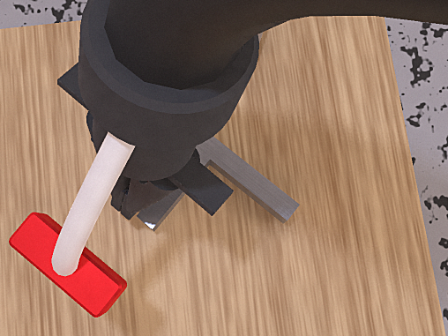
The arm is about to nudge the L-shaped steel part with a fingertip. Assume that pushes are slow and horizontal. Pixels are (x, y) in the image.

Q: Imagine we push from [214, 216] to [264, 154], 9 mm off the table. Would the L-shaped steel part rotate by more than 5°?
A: Yes.
